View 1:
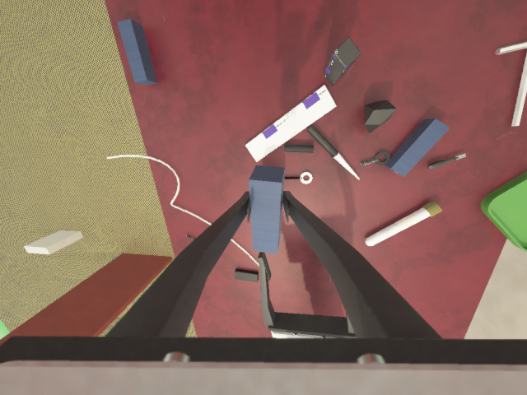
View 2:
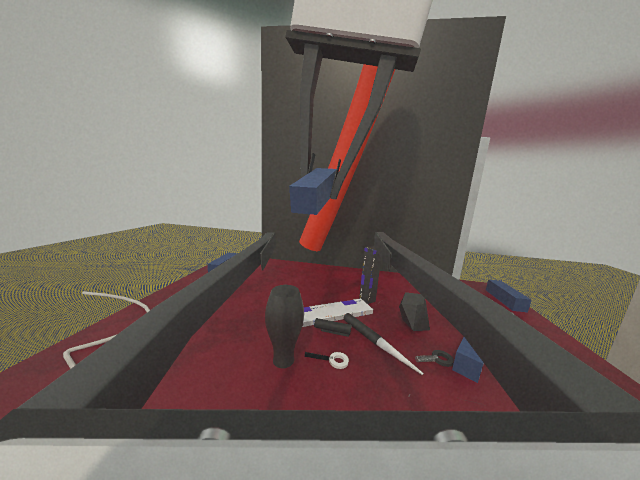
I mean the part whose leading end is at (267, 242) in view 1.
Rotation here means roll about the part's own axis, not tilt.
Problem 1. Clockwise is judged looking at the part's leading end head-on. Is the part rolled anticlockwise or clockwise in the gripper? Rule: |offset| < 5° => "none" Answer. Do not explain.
anticlockwise
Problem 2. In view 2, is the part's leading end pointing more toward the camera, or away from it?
toward
